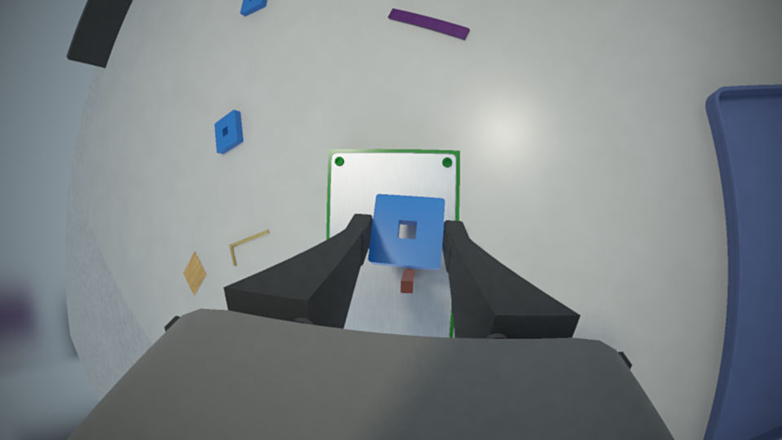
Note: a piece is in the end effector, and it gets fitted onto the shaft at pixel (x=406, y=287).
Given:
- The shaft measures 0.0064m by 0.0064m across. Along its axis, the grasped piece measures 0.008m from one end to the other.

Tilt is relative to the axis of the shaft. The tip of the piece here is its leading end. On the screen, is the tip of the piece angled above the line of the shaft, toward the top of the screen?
No
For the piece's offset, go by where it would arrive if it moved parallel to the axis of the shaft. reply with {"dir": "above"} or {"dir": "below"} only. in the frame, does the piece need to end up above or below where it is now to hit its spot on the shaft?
{"dir": "below"}
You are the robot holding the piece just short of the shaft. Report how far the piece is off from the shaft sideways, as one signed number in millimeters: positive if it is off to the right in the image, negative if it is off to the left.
+1 mm
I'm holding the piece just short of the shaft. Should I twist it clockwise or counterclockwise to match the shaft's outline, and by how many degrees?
Counterclockwise, 3.1 degrees.
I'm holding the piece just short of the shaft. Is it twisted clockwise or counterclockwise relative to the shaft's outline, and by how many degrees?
Clockwise, 3.1 degrees.
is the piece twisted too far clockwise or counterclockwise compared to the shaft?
clockwise
